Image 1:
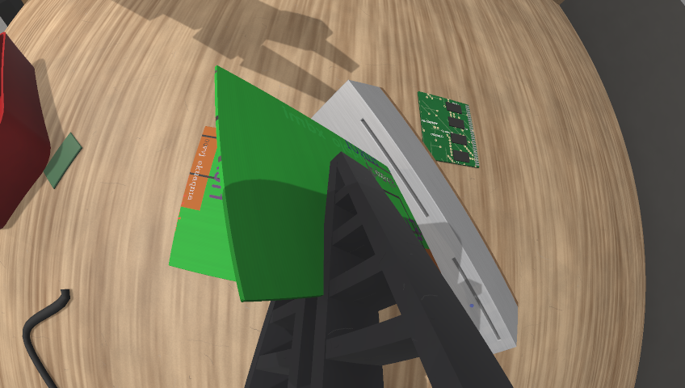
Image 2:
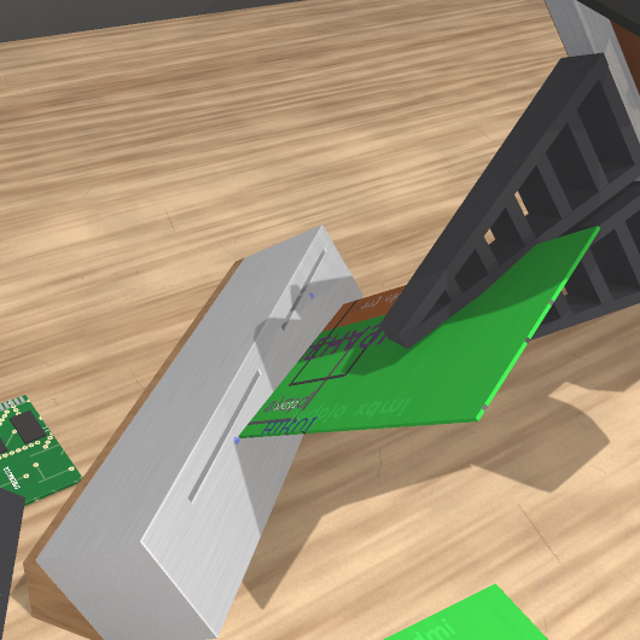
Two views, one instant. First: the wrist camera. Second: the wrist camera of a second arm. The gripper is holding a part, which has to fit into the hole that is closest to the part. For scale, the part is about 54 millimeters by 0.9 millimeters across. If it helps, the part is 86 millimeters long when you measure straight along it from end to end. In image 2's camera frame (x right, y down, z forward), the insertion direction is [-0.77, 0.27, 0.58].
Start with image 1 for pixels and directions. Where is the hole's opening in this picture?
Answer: (394, 167)

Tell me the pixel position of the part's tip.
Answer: (413, 218)

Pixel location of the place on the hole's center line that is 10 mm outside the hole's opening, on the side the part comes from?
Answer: (386, 170)

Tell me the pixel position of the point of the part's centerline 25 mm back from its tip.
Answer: (385, 207)

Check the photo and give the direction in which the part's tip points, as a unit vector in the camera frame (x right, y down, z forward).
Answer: [0.59, 0.22, 0.78]

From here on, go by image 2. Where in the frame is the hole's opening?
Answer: (228, 429)

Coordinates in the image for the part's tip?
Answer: (294, 368)

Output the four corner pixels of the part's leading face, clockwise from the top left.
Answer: (340, 307), (342, 309), (242, 434), (240, 432)

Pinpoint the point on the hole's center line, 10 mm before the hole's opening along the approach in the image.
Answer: (257, 421)

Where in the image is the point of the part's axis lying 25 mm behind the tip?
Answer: (347, 356)

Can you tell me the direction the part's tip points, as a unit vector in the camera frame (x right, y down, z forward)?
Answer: [-0.45, 0.14, 0.88]

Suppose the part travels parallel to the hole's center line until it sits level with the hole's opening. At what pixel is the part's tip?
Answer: (254, 380)

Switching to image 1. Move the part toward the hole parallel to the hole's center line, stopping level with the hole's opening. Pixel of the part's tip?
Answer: (422, 208)

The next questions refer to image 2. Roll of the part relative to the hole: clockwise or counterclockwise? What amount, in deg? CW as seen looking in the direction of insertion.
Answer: 3° counterclockwise

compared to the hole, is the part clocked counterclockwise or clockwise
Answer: counterclockwise

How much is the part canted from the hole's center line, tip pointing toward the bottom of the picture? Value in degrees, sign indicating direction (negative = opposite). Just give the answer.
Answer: -4

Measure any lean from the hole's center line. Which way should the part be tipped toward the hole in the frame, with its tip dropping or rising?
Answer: dropping

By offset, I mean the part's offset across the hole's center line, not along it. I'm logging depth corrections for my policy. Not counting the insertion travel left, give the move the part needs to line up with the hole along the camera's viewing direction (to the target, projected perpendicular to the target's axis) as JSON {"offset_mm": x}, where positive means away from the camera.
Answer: {"offset_mm": -19.7}

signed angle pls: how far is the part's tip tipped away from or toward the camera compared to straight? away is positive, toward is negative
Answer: +26°

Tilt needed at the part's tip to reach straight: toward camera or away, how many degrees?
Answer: Toward, 26°
